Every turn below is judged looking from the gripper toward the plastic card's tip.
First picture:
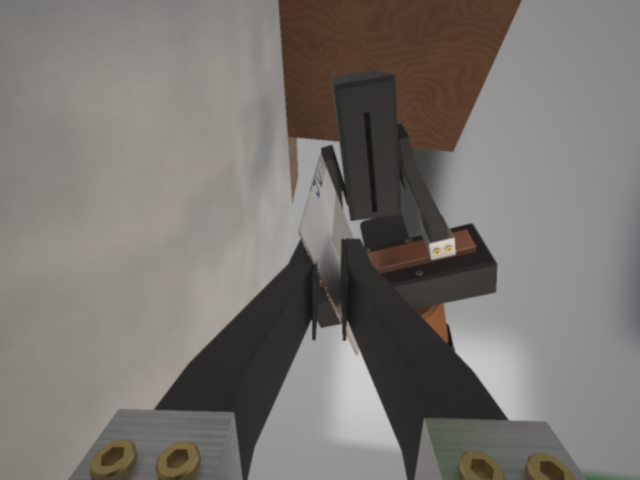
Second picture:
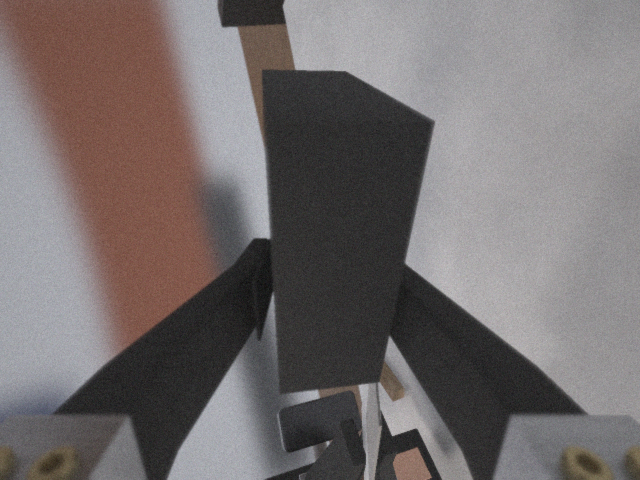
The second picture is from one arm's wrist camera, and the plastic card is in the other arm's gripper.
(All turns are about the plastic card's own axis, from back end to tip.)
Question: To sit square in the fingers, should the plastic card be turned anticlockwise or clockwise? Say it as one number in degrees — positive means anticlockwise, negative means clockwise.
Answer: -21
